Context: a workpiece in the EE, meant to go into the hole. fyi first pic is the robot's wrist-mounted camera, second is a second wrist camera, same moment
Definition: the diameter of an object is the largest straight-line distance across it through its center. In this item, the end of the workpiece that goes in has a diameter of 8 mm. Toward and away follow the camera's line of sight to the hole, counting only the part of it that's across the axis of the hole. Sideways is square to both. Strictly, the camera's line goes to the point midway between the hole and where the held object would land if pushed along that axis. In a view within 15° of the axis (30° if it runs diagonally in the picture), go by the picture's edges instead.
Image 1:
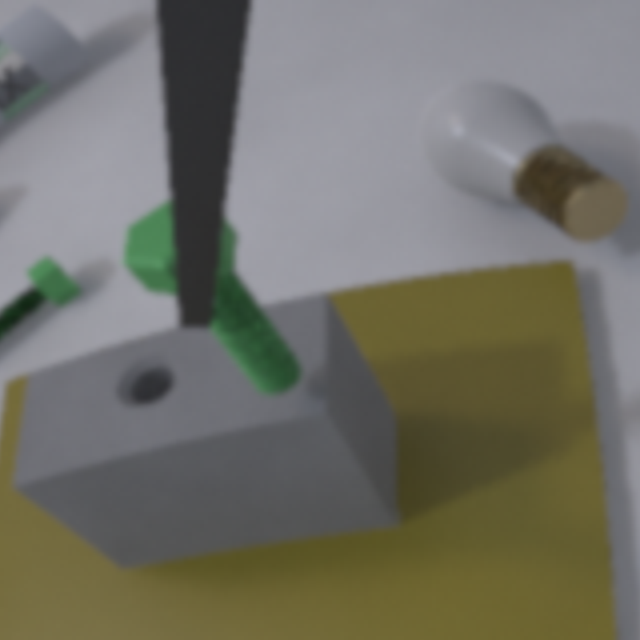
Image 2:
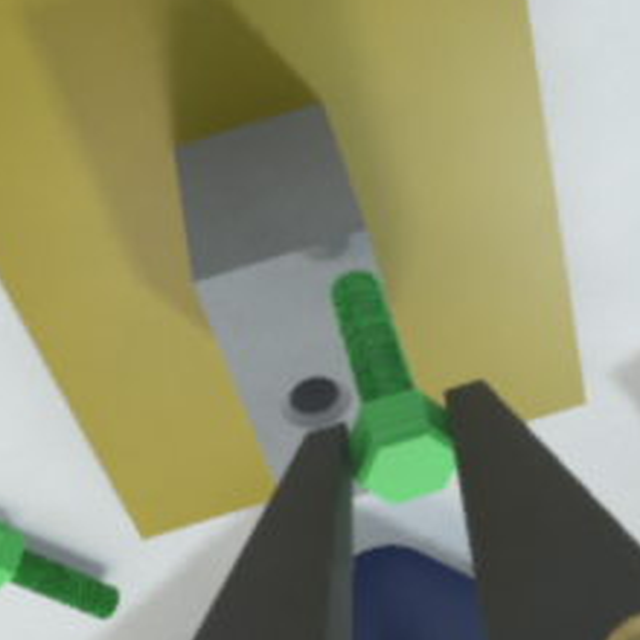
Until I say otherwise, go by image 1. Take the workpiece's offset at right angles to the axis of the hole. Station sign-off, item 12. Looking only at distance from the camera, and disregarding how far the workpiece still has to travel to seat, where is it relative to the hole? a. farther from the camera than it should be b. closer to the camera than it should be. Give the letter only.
b
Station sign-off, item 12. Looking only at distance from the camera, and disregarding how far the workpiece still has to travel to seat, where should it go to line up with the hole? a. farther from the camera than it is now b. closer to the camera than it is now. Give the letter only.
a
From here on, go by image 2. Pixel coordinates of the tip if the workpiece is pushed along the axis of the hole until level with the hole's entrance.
[347, 264]
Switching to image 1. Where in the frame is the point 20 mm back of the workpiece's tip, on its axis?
[222, 300]
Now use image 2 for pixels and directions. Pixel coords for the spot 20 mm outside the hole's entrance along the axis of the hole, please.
[338, 493]
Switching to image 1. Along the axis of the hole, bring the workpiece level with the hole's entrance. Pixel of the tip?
[294, 397]
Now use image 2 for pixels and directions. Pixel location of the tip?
[354, 289]
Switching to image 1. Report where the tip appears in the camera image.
[279, 376]
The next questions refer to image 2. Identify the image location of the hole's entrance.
[316, 402]
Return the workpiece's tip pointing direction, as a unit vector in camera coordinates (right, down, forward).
[-0.19, -0.59, 0.79]
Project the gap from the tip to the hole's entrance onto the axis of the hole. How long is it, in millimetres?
6.1 mm
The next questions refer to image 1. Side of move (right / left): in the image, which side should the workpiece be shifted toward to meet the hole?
Left
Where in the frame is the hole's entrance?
[147, 380]
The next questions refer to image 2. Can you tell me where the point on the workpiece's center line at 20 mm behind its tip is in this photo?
[383, 380]
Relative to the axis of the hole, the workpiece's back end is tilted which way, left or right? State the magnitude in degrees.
0.0 degrees
